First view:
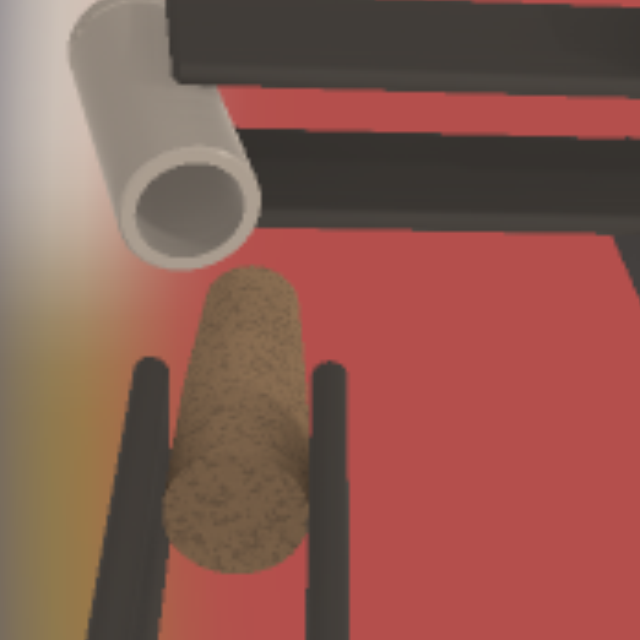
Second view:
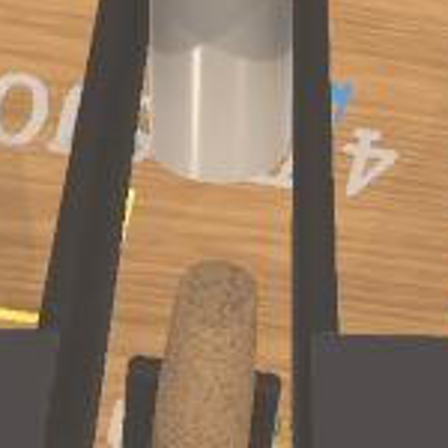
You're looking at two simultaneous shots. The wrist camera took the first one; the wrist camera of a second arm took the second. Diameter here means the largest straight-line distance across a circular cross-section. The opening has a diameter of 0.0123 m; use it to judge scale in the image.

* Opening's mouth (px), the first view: (190, 211)
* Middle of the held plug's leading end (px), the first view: (251, 307)
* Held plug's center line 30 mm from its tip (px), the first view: (238, 480)
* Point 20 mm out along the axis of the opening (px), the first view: (228, 315)
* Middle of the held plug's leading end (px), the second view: (217, 293)
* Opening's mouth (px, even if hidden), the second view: (219, 144)
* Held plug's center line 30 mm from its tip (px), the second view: (200, 441)
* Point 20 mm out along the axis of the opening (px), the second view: (216, 288)
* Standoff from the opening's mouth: 18.5 mm
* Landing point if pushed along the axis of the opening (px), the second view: (219, 158)
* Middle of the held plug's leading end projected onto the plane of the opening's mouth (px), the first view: (215, 211)
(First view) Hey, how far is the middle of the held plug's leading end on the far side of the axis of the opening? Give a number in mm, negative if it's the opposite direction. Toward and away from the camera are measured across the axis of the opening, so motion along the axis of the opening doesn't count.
+1.2
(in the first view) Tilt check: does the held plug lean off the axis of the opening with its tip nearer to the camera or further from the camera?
Further
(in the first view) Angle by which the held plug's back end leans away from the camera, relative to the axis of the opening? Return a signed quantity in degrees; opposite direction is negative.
-9
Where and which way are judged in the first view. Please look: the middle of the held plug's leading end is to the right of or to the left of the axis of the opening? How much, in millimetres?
Right, 2.6 mm
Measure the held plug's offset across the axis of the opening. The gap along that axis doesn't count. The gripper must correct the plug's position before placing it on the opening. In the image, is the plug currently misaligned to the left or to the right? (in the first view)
To the right
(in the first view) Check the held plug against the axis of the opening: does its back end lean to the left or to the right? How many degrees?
Left, 13 degrees
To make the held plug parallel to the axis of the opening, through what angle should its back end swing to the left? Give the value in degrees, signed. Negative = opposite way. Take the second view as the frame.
-4
